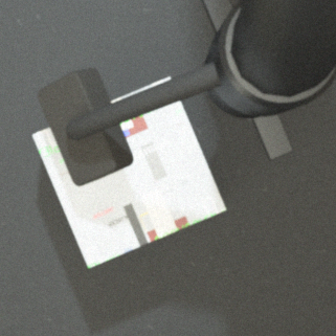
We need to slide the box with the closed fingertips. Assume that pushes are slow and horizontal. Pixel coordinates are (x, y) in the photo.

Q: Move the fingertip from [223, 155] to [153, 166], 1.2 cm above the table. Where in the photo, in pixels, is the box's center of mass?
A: [129, 172]

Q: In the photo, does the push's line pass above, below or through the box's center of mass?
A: Through it

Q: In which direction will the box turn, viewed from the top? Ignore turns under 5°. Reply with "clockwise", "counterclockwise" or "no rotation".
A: no rotation
